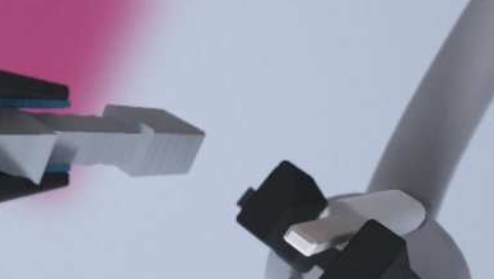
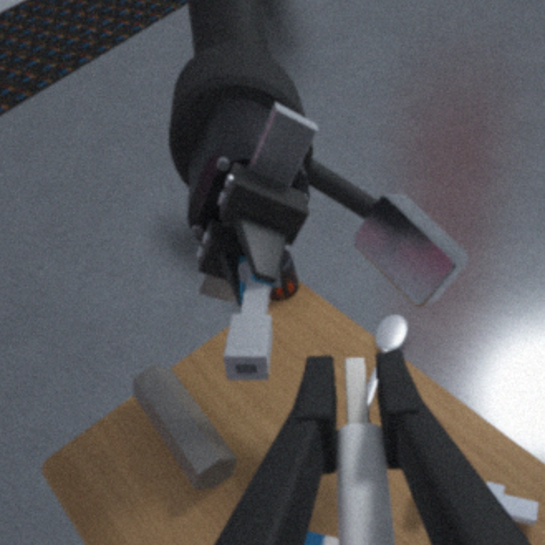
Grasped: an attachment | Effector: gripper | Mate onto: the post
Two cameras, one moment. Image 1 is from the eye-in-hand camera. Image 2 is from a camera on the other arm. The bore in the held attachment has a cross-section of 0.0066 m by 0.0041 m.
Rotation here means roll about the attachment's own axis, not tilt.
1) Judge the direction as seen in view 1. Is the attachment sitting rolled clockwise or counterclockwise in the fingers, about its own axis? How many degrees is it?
26.5° clockwise
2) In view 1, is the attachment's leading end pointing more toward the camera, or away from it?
Away
